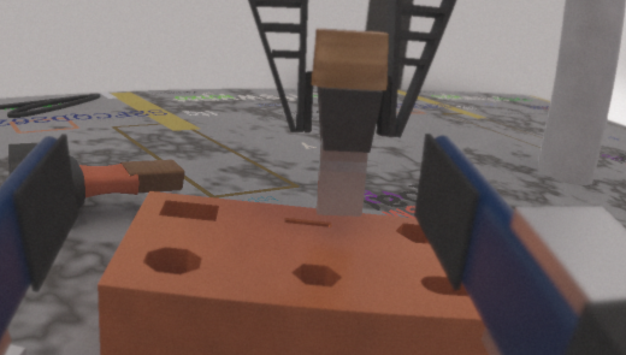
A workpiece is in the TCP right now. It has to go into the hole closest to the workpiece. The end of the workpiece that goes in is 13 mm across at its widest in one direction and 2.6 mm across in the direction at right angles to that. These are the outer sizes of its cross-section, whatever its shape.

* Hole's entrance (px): [308, 222]
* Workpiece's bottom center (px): [338, 214]
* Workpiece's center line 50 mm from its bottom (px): [351, 37]
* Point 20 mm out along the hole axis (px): [317, 158]
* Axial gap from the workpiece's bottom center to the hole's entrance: 0.0060 m
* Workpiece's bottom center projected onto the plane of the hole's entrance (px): [335, 233]
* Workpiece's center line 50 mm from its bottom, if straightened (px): [365, 39]
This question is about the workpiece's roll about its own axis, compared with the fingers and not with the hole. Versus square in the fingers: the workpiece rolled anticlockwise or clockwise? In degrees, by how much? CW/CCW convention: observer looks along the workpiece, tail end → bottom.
0 degrees
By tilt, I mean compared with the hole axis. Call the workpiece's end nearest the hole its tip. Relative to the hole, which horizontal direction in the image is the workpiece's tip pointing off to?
Right
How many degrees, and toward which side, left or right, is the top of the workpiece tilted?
4 degrees, left
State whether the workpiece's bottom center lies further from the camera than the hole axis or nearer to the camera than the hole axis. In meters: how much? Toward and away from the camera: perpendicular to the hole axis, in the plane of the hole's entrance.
Nearer, 0.0048 m
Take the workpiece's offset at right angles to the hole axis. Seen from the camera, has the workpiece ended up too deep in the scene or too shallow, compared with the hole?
Too shallow
